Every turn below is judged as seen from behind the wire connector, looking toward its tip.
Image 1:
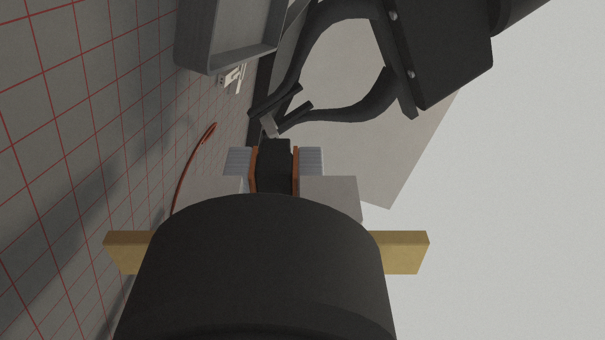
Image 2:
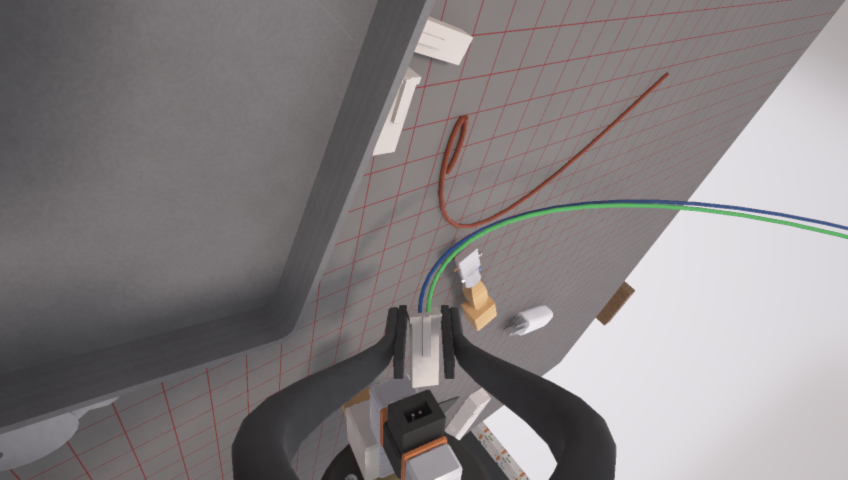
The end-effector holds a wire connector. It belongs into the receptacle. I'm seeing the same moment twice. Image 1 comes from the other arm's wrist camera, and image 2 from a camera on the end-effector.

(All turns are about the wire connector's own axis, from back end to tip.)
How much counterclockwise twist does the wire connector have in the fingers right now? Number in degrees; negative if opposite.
+12

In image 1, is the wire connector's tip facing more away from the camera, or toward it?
Toward
